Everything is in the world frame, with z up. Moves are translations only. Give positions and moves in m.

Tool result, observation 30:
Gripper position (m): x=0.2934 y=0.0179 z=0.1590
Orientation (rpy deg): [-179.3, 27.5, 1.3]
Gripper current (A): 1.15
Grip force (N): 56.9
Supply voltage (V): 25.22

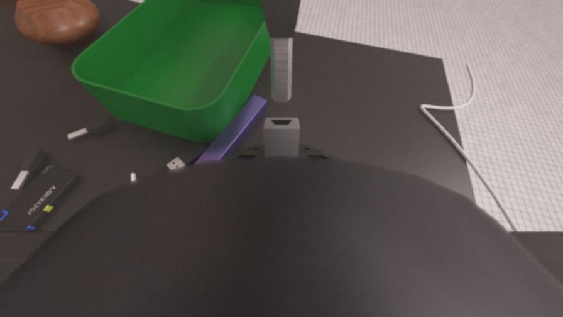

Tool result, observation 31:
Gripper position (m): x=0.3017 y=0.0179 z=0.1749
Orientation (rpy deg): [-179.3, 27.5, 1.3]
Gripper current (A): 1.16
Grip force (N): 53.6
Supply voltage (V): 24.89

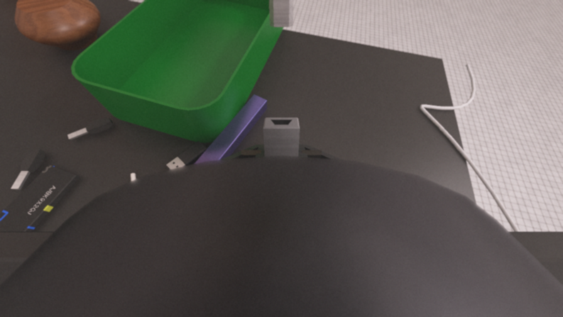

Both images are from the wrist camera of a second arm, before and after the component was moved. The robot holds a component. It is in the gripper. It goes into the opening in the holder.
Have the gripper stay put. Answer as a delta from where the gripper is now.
x=0.0000 y=0.0000 z=0.0000
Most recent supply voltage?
24.89 V
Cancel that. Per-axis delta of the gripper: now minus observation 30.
x=0.0083 y=0.0000 z=0.0159
